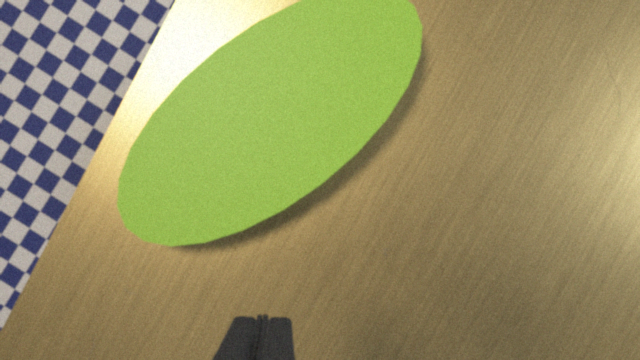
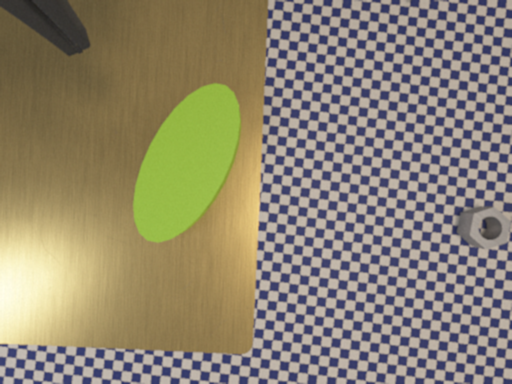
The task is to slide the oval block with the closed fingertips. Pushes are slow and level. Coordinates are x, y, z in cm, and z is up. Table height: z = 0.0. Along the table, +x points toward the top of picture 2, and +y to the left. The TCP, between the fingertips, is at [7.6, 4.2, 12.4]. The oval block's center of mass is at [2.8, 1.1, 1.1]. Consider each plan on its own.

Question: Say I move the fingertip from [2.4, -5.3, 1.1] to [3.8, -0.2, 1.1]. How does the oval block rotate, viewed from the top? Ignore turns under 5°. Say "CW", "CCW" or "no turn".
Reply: CCW

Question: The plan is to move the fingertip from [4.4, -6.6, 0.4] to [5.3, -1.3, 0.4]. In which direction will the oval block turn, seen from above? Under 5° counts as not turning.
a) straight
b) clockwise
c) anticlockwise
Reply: c

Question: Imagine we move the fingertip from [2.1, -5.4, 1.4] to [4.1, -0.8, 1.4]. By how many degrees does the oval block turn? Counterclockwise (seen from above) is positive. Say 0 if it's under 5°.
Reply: 22

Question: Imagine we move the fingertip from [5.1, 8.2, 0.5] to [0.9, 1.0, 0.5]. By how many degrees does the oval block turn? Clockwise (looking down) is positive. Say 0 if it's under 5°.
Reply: -32

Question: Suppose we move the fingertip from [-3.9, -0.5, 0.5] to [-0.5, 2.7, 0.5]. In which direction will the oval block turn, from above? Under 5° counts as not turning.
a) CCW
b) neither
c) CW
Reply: c

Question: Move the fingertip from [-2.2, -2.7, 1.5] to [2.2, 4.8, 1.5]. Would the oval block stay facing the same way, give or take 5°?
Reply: No.

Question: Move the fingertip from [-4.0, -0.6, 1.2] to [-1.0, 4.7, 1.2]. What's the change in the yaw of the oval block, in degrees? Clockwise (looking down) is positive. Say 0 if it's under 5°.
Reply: 35

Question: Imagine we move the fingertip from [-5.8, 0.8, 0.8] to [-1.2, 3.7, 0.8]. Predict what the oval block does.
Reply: It slides, and turns clockwise by about 25° (seen from above).

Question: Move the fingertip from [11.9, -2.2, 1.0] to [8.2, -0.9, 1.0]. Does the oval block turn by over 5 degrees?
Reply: No.
